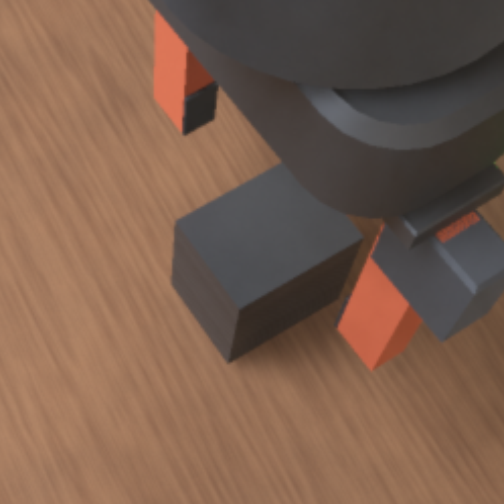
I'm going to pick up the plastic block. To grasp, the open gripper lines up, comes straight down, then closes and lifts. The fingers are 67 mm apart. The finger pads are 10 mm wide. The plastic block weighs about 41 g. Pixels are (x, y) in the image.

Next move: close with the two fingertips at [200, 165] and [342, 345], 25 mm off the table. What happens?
It's held firmly, and lifts cleanly.
